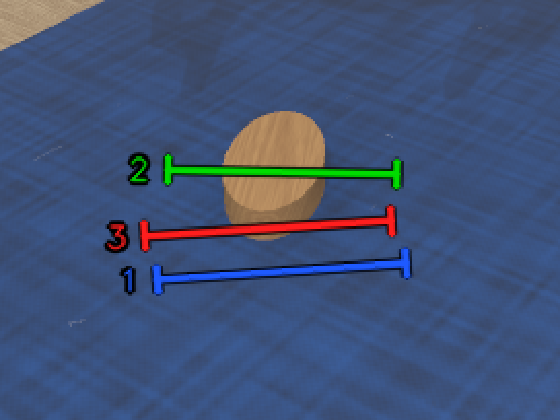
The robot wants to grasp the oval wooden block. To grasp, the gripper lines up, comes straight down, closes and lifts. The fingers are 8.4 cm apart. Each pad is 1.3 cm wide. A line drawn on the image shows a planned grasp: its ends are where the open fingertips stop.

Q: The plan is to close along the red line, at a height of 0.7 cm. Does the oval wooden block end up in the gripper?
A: No.
